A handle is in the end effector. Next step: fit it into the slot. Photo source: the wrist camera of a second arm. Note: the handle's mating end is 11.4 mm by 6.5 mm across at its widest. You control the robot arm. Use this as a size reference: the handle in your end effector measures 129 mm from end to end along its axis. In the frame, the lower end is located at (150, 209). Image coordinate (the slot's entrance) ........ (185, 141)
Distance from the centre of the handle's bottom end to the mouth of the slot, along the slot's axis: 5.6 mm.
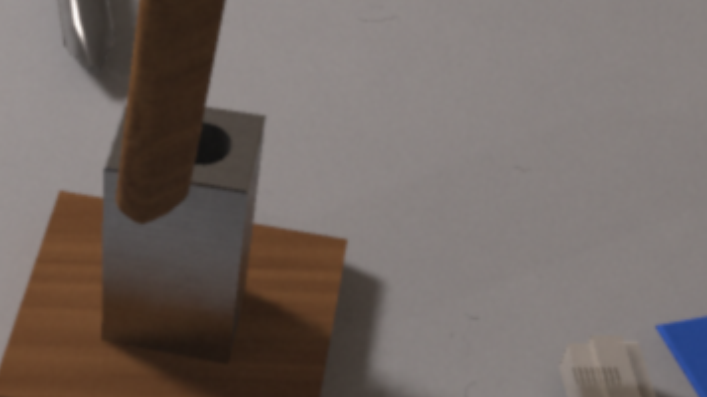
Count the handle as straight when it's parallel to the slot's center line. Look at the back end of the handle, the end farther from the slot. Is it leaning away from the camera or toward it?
Toward it
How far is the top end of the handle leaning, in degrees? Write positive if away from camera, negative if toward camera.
-7.9°
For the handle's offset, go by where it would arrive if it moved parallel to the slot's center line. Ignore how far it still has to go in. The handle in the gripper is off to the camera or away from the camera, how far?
To the camera, 20 mm.
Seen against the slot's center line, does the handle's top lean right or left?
Right
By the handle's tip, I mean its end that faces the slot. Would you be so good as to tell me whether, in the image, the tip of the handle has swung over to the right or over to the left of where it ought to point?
It has swung 3.7° over to the left.
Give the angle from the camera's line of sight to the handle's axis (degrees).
34.4°
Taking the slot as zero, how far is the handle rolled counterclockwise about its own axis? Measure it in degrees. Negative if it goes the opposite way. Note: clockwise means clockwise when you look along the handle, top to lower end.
43.2
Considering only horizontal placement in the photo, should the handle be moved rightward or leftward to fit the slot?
It should be moved rightward.
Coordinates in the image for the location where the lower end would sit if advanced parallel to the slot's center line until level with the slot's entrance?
(149, 234)
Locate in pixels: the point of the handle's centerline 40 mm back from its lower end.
(177, 33)
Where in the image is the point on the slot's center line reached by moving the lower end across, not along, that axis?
(187, 115)
